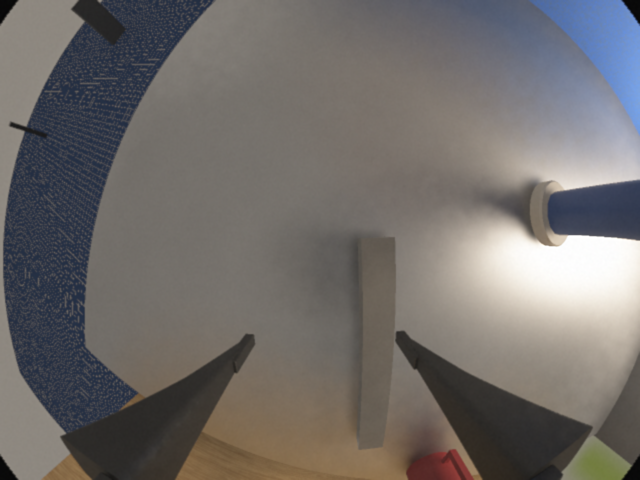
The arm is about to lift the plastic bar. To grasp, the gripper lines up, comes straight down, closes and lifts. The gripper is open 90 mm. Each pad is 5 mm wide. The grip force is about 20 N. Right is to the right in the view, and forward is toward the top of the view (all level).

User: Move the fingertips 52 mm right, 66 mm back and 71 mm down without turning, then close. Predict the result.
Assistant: It's held firmly, and lifts cleanly.

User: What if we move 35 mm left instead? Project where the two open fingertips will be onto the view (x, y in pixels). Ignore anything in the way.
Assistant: [206, 334] and [340, 339]

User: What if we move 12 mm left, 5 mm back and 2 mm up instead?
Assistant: [237, 345] and [377, 345]

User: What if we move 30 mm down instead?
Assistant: [265, 323] and [384, 320]

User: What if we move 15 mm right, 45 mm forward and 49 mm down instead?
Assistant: [287, 262] and [398, 259]

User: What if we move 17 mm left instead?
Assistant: [230, 337] and [369, 338]

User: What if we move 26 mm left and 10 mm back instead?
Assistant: [219, 349] and [354, 353]

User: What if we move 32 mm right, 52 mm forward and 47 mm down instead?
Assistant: [308, 253] and [418, 250]
